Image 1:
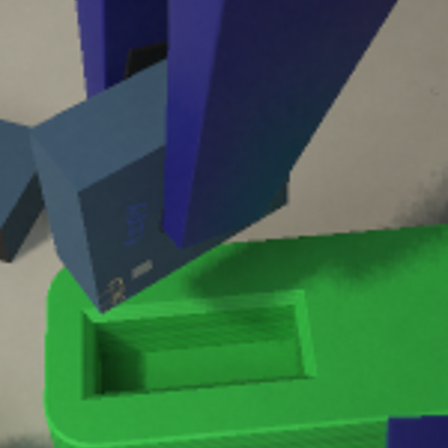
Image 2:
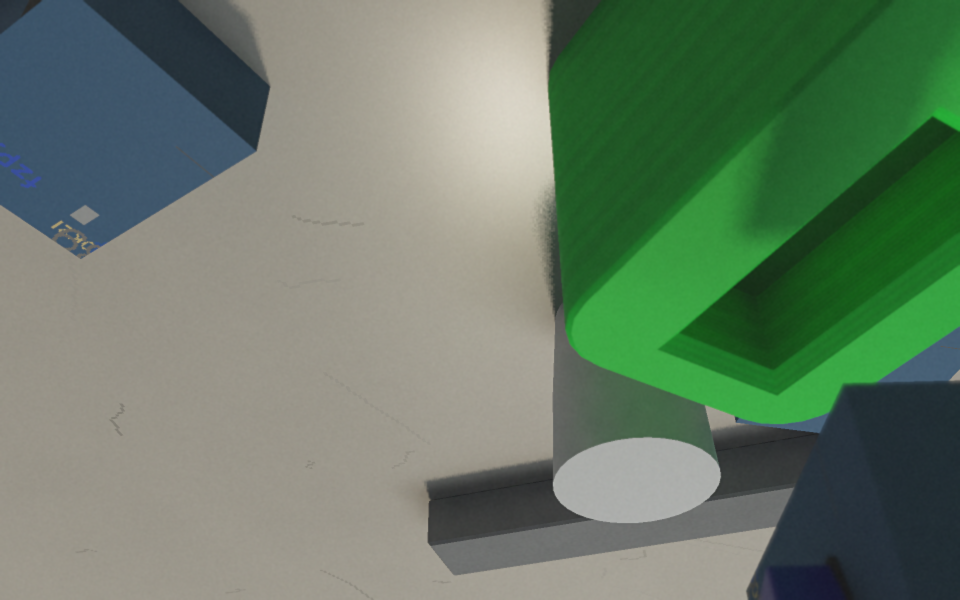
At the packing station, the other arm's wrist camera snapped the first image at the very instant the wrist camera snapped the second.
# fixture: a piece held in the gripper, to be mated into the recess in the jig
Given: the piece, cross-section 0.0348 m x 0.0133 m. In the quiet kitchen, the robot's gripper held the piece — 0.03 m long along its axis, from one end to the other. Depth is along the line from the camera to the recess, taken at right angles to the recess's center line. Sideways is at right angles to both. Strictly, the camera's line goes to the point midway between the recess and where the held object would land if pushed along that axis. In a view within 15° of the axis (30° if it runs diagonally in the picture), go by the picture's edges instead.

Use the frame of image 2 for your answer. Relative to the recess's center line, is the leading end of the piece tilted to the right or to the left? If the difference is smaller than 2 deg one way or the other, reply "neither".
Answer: neither
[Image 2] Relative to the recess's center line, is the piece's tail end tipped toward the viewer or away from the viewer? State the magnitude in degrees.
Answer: Away, 1 deg
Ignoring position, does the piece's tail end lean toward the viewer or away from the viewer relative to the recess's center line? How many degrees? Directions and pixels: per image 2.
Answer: Away, 1 deg
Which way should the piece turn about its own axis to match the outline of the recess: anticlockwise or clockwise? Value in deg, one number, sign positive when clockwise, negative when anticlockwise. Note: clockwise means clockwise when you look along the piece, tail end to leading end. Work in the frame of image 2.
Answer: 30
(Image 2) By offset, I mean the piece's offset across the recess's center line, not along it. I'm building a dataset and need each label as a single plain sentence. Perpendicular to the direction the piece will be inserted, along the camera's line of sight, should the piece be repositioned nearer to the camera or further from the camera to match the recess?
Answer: It should be repositioned further from the camera.
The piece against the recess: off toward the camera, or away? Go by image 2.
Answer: toward the camera
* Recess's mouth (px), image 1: [196, 342]
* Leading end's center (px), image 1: [174, 228]
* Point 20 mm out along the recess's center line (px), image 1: [190, 274]
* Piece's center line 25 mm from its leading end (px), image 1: [164, 123]
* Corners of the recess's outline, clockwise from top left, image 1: [92, 317], [294, 298], [305, 368], [93, 388]
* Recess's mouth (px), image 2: [846, 273]
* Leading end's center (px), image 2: [865, 501]
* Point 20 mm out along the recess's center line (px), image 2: [899, 441]
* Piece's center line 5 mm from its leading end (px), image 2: [882, 556]
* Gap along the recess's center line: 0.0263 m
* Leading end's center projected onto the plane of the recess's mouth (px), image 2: [800, 270]
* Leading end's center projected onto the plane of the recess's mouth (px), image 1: [183, 321]
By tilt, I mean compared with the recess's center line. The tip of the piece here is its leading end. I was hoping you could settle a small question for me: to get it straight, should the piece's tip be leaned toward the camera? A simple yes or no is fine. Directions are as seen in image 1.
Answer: Yes
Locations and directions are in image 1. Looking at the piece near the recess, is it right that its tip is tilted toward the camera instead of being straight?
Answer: No
